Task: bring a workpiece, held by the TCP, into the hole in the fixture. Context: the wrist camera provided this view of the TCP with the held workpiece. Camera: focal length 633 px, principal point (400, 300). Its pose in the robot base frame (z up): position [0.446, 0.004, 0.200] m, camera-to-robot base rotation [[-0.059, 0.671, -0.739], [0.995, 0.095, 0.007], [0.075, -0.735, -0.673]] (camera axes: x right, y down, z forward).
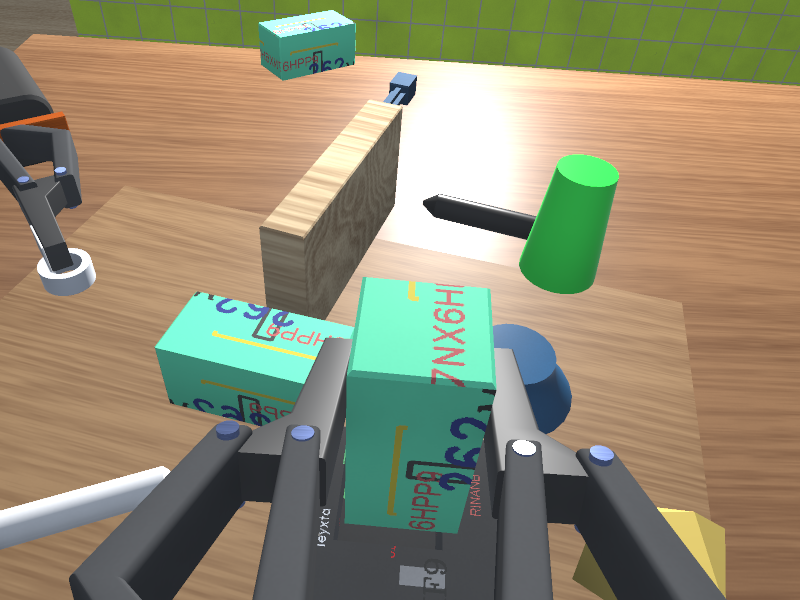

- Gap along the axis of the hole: 11.3 mm
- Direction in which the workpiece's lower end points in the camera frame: [-0.07, 0.72, 0.69]
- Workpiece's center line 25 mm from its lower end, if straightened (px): (411, 429)

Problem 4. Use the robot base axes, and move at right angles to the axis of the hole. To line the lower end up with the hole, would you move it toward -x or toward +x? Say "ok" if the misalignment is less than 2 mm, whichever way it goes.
ok
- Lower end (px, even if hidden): (404, 480)

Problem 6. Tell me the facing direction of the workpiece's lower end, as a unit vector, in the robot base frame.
[-0.02, 0.01, -1.00]
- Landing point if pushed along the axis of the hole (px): (401, 499)
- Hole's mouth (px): (391, 495)

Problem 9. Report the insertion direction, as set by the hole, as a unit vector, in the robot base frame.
[0.00, 0.00, -1.00]

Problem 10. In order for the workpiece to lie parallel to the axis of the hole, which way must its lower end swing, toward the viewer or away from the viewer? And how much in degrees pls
1 deg toward

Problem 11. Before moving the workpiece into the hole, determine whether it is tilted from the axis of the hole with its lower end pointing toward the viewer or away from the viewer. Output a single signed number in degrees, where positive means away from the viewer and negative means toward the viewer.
1
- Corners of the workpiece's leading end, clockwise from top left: (360, 434), (453, 442), (453, 531), (348, 522)

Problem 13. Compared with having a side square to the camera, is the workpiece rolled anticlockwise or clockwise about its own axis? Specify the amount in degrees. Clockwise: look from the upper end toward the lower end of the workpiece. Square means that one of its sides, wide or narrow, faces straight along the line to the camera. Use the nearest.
3 deg anticlockwise

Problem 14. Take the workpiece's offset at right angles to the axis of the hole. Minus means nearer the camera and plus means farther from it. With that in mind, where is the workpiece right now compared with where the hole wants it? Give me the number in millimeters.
-1.0 mm

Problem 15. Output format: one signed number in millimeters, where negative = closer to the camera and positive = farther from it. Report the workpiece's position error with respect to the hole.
-1.0
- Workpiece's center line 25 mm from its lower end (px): (410, 431)
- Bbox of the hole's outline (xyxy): [333, 447, 443, 550]
